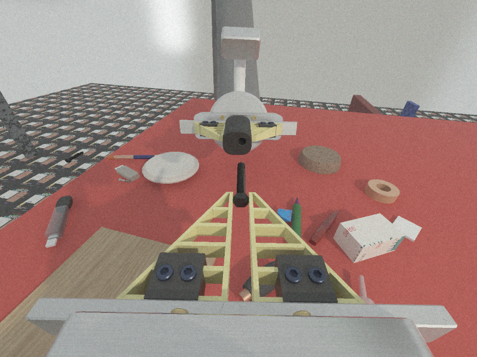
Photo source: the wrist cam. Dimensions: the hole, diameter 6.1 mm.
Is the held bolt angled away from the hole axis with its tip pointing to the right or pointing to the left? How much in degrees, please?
0°
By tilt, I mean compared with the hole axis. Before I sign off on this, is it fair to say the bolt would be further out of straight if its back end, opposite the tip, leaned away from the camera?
Yes
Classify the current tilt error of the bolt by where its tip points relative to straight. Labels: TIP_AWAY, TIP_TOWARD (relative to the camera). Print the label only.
TIP_TOWARD
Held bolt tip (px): (241, 165)
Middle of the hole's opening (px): (242, 141)
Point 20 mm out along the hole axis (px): (242, 154)
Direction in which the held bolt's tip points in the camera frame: [0.02, -0.65, 0.76]
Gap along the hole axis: 33 mm
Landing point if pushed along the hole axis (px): (241, 141)
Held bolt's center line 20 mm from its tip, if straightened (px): (241, 184)
